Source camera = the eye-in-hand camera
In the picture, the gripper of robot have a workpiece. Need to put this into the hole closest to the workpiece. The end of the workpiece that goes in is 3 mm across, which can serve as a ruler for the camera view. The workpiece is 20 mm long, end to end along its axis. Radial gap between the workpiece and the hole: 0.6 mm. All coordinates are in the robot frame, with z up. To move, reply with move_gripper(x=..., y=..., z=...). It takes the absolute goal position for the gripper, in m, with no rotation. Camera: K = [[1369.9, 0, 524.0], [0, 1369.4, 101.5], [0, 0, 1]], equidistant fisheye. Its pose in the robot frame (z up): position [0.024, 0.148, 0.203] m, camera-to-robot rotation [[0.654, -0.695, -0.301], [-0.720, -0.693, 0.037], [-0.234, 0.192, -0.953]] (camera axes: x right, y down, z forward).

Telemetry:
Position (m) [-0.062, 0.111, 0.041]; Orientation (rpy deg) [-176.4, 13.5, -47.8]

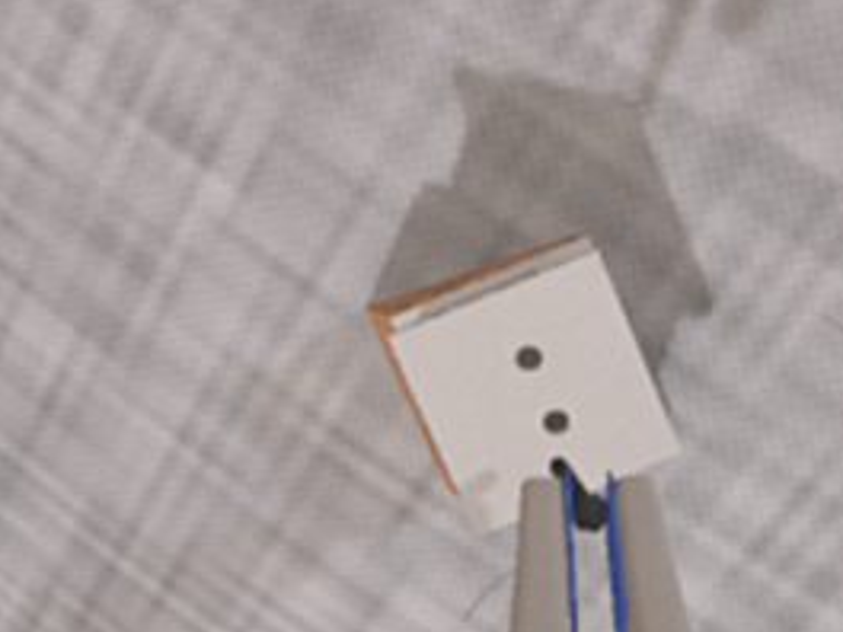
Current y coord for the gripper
0.111 m
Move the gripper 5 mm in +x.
move_gripper(x=-0.057, y=0.111, z=0.041)
